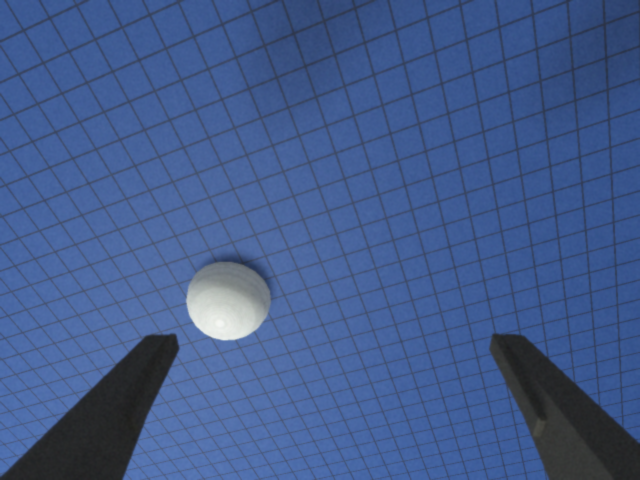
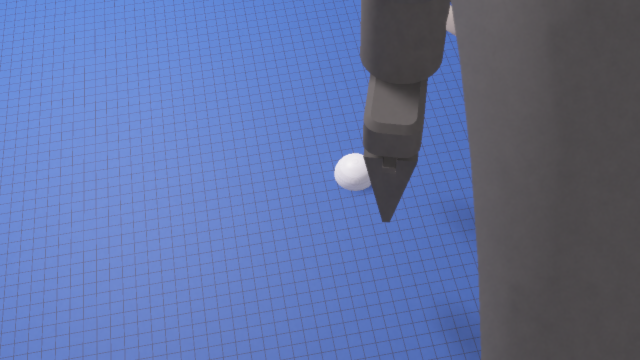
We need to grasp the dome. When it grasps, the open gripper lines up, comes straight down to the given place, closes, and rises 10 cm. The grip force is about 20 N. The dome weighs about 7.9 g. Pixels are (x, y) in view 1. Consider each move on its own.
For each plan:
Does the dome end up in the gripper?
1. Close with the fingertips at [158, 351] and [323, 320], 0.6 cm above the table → No
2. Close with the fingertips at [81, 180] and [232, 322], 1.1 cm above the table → No
